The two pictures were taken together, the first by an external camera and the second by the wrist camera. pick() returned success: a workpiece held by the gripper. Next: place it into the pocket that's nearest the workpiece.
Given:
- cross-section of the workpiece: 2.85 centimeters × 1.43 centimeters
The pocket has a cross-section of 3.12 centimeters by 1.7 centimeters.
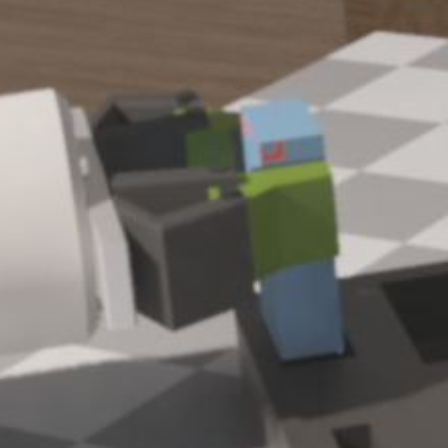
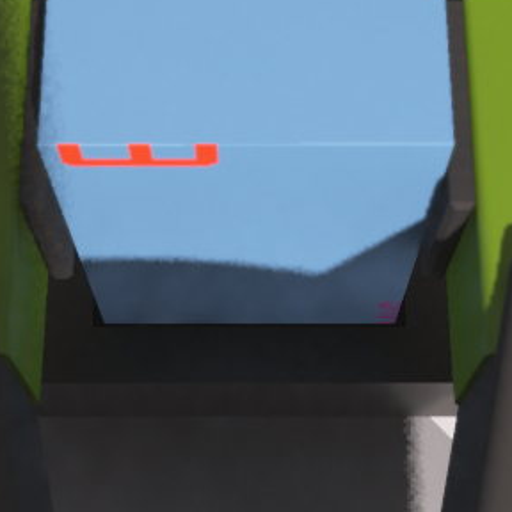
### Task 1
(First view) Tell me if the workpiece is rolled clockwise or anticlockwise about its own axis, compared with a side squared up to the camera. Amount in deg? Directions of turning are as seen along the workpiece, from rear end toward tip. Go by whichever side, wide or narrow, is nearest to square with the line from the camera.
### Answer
anticlockwise, 7 degrees
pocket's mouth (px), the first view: [308, 337]
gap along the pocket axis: 1.3 mm
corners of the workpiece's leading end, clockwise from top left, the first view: [262, 316], [322, 306], [344, 350], [281, 360]
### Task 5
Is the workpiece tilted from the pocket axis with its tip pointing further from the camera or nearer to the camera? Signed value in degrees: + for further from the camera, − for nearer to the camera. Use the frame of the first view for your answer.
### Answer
0
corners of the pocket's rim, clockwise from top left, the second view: [99, 164], [398, 164], [406, 327], [92, 327]
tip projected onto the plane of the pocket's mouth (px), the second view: [249, 256]
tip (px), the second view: [249, 252]
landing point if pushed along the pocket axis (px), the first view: [303, 338]
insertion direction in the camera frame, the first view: [0.07, 0.96, 0.28]
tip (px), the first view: [302, 332]
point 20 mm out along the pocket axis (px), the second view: [249, 180]
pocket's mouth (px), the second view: [249, 243]
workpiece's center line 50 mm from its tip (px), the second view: [245, 55]
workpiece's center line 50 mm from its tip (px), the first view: [281, 125]
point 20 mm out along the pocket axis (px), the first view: [300, 255]
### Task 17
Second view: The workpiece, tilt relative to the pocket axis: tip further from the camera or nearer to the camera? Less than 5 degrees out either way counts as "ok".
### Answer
ok
